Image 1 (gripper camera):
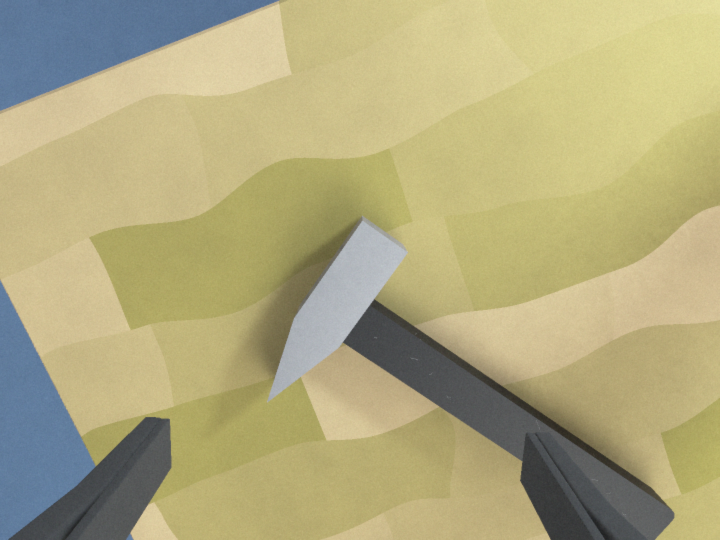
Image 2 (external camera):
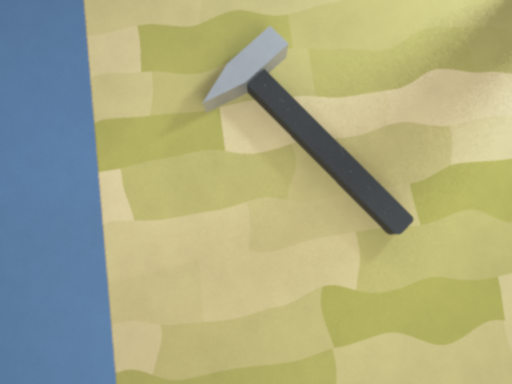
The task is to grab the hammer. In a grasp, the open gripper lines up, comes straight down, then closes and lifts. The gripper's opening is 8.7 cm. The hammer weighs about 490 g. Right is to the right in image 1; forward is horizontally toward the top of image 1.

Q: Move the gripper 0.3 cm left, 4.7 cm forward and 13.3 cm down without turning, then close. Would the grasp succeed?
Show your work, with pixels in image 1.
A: Open fingertips: (258, 210) and (437, 218)
Their height above the table: 1.5 cm
Way in: clear.
The fingers overlap it by 1.2 cm from their tips.
They only catch its edge, so the first finger pushes it aside.
Answer: No

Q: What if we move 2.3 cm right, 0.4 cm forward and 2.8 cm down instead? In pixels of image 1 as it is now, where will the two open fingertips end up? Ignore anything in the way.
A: (279, 382) and (568, 393)
